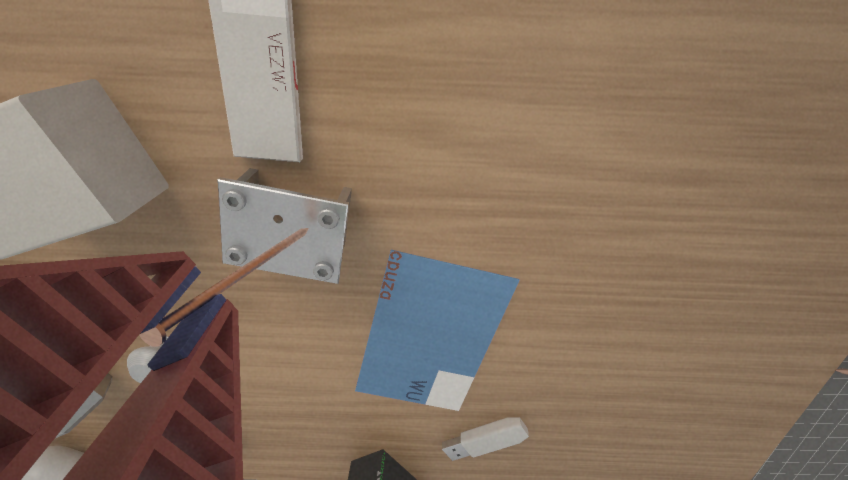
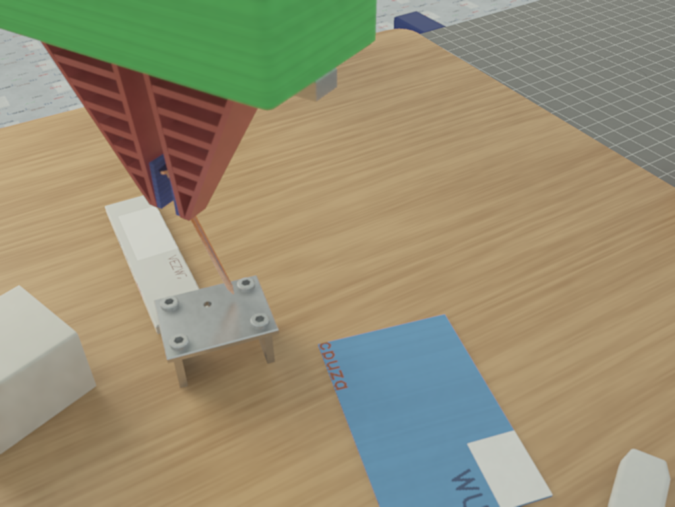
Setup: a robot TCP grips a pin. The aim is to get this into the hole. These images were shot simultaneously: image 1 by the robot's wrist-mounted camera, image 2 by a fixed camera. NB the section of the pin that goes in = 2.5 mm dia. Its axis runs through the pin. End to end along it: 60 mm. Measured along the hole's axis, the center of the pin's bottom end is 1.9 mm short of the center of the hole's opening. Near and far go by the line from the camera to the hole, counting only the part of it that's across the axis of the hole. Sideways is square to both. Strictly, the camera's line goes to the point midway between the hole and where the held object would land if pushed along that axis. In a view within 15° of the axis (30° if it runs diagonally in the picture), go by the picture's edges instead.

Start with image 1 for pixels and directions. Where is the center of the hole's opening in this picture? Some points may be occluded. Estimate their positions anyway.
(278, 219)
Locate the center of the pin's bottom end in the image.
(308, 228)
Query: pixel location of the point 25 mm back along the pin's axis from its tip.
(261, 259)
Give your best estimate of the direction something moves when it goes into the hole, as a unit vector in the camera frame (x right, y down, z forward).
[0.02, -0.51, 0.86]
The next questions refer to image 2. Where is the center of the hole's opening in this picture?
(207, 304)
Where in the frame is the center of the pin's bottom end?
(233, 294)
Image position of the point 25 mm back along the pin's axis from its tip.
(207, 245)
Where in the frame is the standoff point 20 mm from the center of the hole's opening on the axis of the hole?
(200, 264)
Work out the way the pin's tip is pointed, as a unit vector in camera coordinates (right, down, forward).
[0.28, 0.74, 0.61]
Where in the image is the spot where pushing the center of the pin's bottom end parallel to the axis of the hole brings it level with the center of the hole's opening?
(234, 297)
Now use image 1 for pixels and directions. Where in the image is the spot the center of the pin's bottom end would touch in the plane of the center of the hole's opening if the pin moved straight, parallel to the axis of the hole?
(309, 225)
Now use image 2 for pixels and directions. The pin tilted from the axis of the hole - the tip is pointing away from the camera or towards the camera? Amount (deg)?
4° towards
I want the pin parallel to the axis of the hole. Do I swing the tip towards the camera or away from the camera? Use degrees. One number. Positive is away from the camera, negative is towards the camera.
+4
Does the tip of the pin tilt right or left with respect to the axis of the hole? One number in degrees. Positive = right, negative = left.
+15
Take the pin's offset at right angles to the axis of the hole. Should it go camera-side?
Yes.
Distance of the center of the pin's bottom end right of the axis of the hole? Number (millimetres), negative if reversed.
+10
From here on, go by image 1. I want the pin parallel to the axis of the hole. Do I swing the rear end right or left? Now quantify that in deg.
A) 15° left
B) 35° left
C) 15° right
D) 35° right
C
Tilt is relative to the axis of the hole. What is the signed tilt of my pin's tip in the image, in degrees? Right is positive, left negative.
15°
